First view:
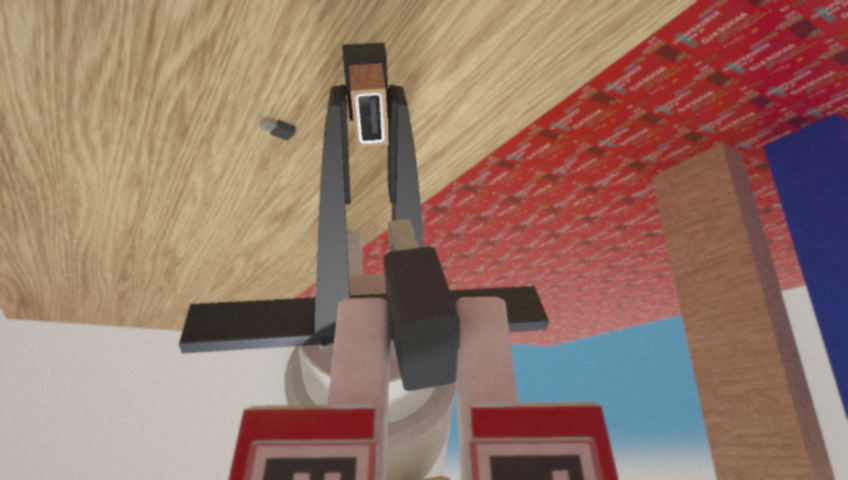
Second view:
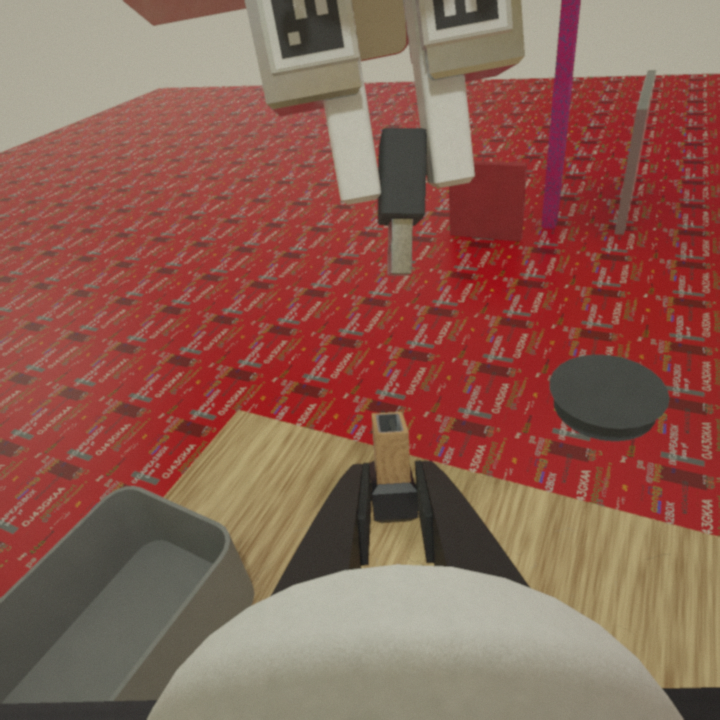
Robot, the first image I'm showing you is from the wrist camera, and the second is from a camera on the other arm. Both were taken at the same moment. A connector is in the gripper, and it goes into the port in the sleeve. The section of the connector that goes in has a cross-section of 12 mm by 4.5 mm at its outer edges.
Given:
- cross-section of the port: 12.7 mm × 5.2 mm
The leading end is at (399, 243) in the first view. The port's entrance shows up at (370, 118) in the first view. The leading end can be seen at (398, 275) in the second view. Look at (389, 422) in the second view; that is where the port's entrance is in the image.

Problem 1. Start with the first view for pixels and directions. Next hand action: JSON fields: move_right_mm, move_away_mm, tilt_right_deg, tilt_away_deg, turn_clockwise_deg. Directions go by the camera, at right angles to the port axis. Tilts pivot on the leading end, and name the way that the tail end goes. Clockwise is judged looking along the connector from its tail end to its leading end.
{"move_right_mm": -3.1, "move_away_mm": -6.6, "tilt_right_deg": -4, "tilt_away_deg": 7, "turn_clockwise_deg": 0}

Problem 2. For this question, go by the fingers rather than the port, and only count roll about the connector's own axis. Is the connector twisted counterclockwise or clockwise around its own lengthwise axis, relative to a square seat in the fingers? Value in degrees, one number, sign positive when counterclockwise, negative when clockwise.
+1

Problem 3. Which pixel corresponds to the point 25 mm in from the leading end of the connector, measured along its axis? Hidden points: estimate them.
(424, 332)

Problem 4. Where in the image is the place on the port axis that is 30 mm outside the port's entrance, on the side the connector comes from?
(378, 196)

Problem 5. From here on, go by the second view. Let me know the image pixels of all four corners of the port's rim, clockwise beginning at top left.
(377, 415), (397, 413), (401, 431), (380, 432)

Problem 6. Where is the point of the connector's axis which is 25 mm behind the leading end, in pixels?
(401, 162)

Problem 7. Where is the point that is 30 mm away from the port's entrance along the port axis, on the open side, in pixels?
(383, 306)

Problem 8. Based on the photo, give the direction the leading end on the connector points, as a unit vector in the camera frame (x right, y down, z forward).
[-0.01, 0.99, 0.11]

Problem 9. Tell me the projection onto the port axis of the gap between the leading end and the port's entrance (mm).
38 mm

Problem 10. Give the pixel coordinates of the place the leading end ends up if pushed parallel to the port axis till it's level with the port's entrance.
(405, 430)

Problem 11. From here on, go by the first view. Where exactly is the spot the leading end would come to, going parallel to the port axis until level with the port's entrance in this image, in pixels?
(385, 139)

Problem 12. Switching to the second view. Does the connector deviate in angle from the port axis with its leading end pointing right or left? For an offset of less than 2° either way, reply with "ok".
Left
